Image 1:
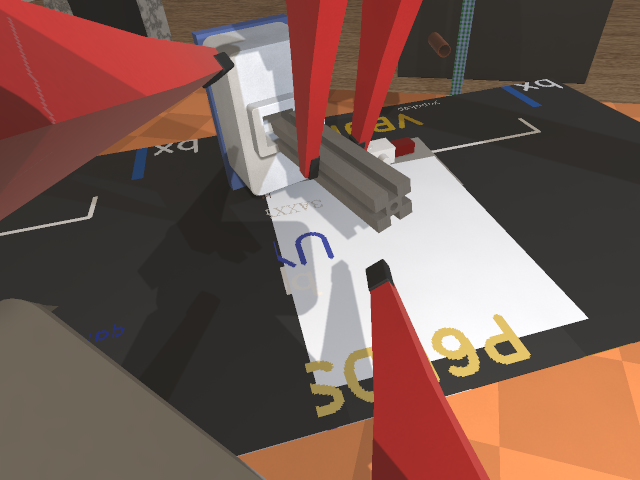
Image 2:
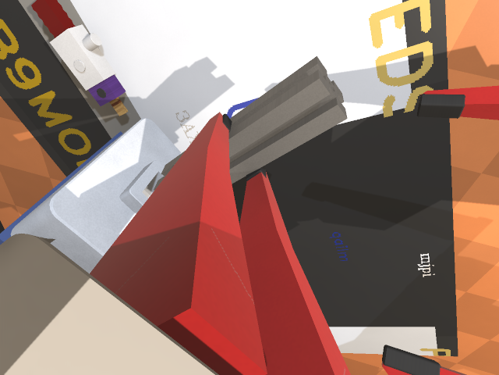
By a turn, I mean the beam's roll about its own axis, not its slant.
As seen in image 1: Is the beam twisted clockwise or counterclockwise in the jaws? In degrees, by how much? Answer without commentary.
Counterclockwise, 9.4 deg
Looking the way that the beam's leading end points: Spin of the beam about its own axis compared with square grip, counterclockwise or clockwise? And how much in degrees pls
Counterclockwise, 9.4 deg
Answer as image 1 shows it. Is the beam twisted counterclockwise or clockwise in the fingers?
Counterclockwise
